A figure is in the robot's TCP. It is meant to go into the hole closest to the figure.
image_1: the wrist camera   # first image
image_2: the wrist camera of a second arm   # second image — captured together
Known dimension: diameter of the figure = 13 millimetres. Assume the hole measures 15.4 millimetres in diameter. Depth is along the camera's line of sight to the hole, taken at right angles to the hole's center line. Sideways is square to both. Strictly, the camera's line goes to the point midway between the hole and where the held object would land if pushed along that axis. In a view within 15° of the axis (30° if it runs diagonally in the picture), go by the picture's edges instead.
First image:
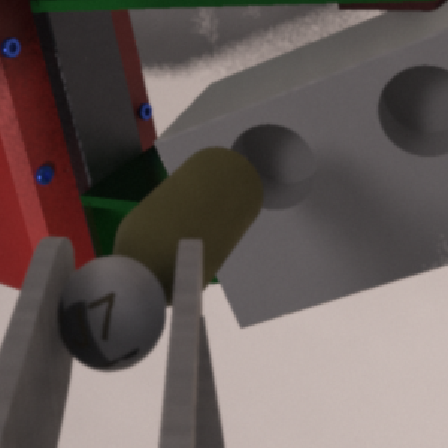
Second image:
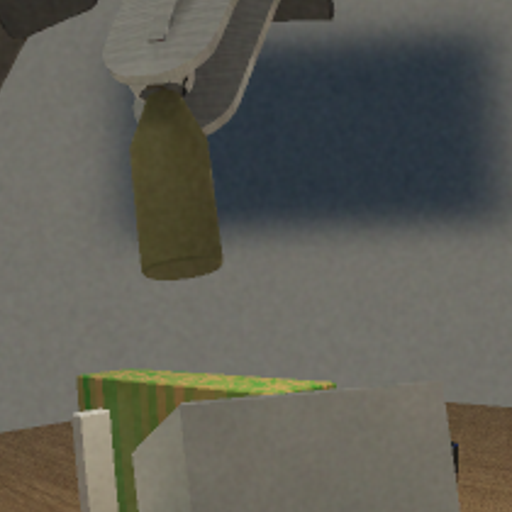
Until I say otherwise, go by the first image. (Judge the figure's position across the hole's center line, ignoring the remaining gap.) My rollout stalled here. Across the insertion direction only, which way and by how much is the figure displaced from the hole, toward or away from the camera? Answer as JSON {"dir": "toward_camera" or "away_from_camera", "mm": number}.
{"dir": "toward_camera", "mm": 3.1}

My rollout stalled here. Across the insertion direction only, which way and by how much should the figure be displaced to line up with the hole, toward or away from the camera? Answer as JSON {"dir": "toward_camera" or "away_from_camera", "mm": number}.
{"dir": "away_from_camera", "mm": 3.1}

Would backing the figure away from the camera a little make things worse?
No

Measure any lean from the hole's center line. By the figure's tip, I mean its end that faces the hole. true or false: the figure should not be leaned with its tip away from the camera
false

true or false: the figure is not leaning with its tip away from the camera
true

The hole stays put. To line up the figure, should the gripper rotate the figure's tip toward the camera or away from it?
Rotate the tip 2.4° away from the camera.

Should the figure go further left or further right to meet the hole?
right

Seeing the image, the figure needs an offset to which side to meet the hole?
The right

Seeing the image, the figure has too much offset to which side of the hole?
The left

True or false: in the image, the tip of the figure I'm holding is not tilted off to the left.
True

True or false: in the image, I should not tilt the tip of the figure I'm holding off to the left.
False

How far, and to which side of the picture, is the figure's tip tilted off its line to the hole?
4.6° to the right
